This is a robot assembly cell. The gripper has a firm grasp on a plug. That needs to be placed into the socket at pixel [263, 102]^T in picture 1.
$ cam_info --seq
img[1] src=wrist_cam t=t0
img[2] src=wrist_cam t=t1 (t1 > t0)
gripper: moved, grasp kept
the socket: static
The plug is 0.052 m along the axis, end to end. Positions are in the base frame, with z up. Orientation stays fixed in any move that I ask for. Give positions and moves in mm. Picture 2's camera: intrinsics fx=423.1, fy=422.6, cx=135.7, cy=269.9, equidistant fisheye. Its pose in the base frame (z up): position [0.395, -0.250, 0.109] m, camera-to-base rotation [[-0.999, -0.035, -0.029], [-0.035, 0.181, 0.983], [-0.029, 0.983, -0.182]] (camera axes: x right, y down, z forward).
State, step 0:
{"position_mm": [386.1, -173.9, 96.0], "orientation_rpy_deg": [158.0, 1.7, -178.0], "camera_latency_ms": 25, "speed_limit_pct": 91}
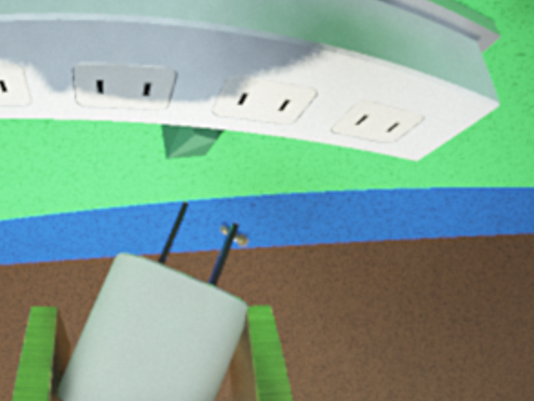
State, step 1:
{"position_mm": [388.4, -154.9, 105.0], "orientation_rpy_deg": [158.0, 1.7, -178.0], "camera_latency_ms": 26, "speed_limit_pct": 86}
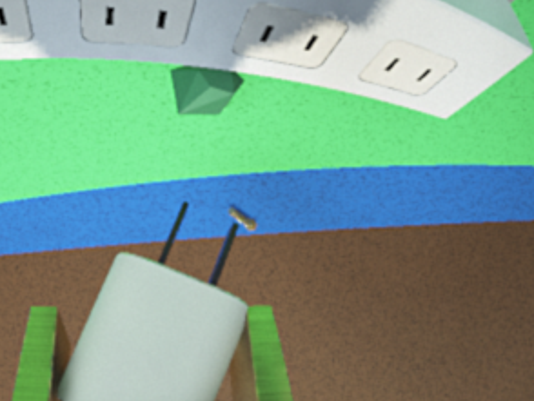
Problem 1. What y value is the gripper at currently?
-154.9 mm

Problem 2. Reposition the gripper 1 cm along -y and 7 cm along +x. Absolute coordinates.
[458.4, -164.9, 105.0]
